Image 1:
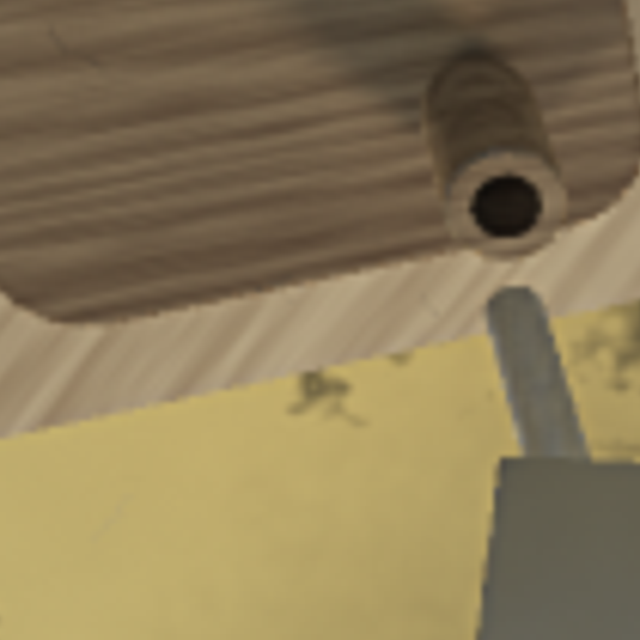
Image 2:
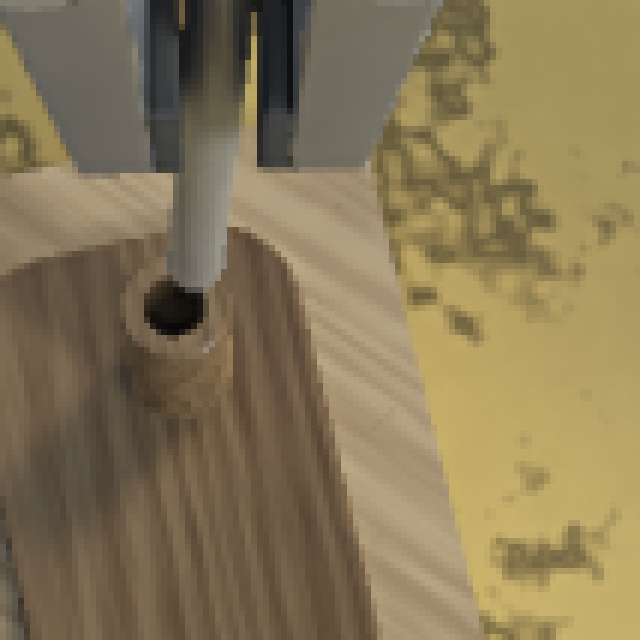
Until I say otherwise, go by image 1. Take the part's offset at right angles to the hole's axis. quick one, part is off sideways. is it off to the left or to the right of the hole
to the left

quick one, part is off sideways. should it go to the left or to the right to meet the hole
to the right

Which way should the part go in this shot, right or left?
It should go right.

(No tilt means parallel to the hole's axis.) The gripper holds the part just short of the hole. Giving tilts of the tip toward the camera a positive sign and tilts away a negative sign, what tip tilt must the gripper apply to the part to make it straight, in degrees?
-4°

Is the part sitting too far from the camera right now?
Yes

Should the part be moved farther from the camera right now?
No

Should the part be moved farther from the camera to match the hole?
No
